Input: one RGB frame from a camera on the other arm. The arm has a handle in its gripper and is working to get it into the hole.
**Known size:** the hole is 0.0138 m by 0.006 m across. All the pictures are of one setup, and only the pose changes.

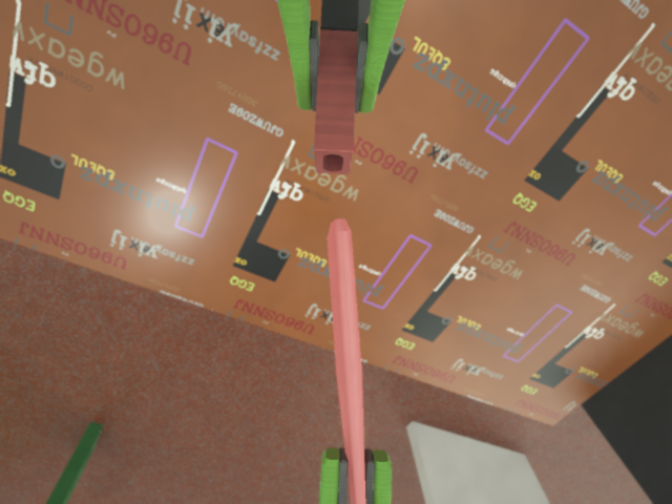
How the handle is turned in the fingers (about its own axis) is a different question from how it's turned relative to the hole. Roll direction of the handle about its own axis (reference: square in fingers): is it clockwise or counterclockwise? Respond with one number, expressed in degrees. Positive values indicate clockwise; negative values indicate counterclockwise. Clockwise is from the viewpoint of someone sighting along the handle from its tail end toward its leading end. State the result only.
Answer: 13.2
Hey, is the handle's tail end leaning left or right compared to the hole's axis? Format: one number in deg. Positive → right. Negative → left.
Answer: 6.4
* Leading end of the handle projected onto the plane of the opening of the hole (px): (340, 164)

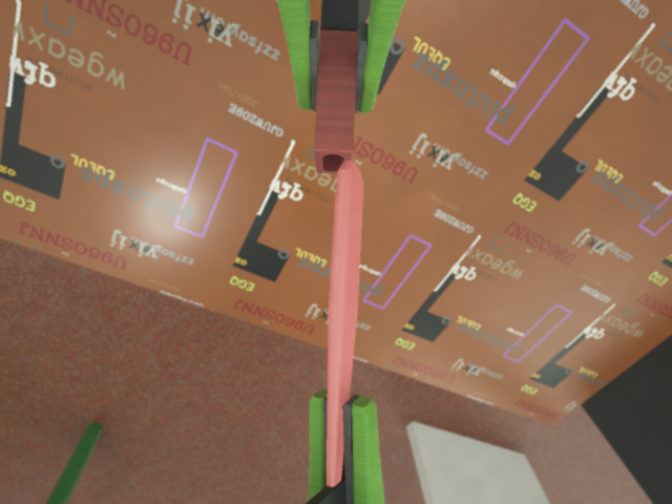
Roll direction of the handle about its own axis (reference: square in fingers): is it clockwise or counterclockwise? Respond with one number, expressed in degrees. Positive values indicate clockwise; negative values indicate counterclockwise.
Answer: 4.0
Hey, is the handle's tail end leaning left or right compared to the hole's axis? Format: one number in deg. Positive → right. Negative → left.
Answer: -1.0
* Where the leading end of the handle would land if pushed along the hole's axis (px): (351, 164)

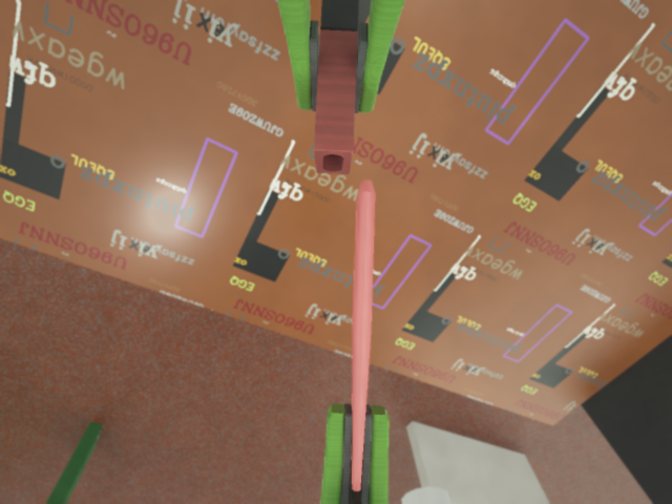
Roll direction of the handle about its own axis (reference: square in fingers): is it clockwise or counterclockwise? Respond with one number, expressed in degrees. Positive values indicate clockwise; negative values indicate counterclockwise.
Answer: -2.1
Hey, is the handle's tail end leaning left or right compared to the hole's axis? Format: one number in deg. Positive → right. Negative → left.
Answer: 0.1
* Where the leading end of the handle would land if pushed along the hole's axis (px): (366, 164)

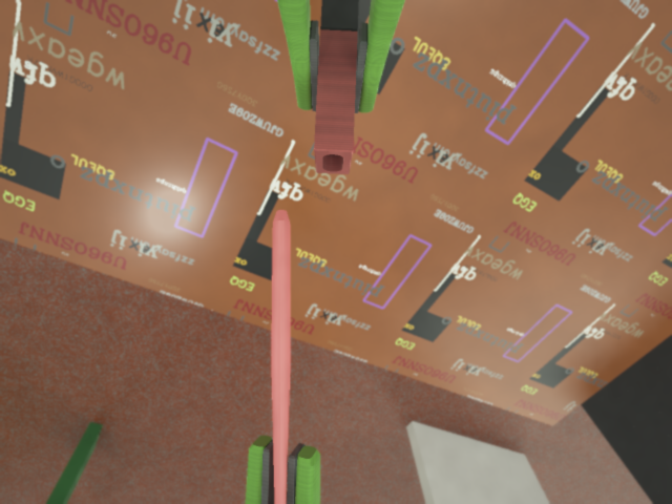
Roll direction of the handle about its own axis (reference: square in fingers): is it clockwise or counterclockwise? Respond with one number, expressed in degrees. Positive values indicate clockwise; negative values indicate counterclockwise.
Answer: 22.9
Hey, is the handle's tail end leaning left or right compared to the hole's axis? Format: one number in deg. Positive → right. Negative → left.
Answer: 3.5
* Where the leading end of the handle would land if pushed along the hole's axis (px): (285, 166)

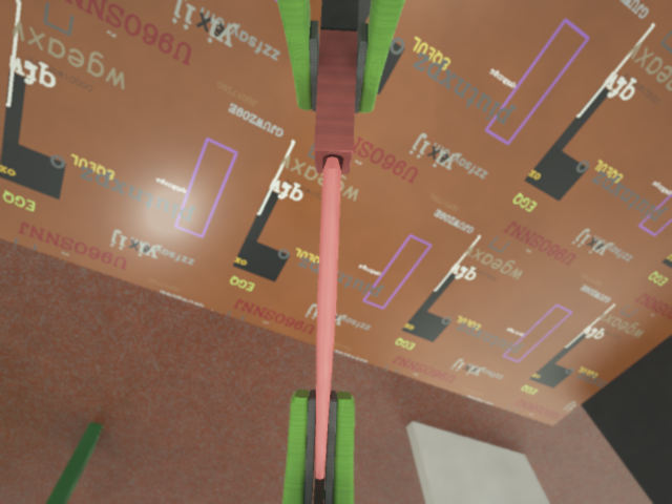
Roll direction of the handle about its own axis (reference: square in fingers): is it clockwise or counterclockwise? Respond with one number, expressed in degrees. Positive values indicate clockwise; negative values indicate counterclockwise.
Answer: 0.0
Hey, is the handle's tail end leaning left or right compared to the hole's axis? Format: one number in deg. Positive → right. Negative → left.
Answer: 0.3
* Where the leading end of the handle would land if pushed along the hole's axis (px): (332, 158)

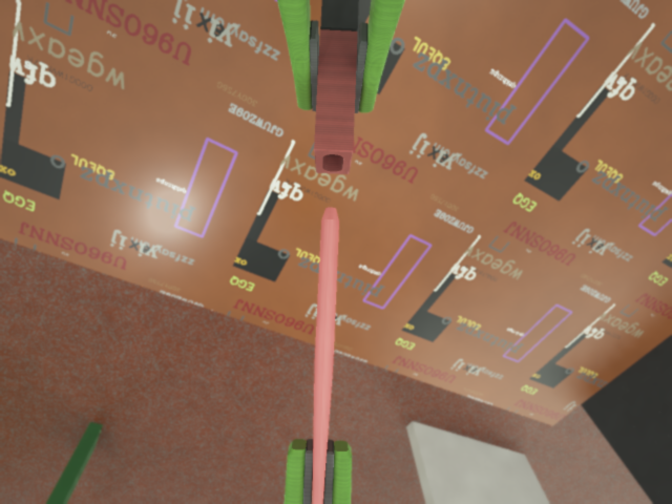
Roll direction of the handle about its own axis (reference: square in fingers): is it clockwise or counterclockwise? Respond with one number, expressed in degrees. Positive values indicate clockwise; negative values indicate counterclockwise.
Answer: 0.0
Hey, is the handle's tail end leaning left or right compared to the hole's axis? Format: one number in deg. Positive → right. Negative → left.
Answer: 0.0
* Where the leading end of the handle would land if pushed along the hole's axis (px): (332, 163)

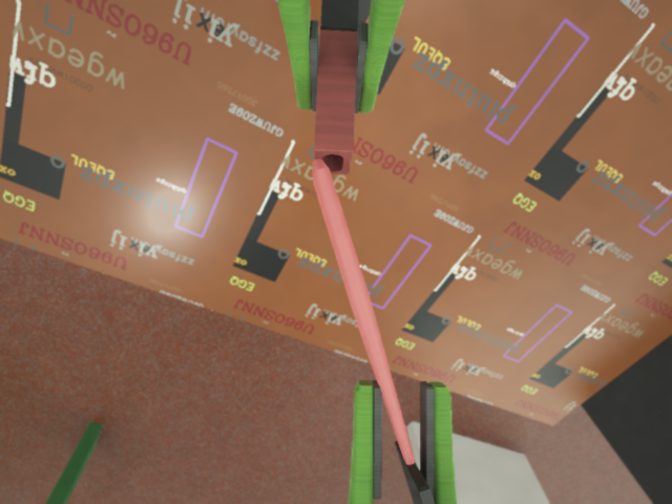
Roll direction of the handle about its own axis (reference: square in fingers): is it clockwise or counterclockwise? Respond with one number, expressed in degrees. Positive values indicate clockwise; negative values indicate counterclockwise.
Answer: -0.2
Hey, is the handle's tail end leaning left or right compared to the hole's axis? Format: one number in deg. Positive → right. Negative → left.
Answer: 19.3
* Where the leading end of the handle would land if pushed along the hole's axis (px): (317, 162)

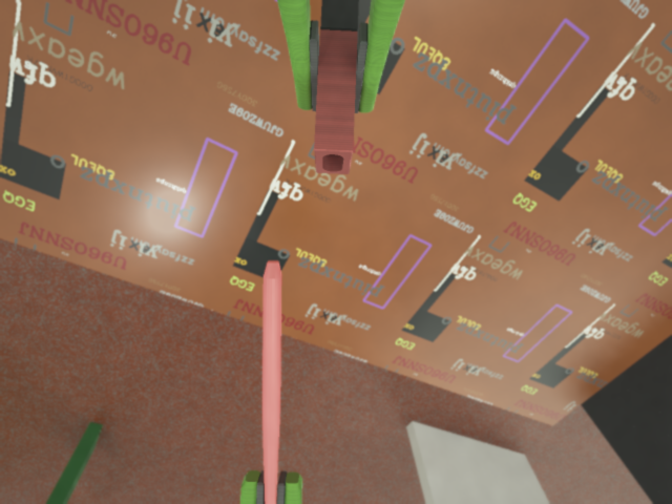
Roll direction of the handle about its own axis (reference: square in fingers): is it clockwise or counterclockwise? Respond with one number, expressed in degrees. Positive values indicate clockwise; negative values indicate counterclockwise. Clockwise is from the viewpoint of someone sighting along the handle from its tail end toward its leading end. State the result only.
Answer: 6.9
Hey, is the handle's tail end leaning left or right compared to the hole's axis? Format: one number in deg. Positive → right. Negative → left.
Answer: 2.4
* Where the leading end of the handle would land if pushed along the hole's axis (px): (279, 161)
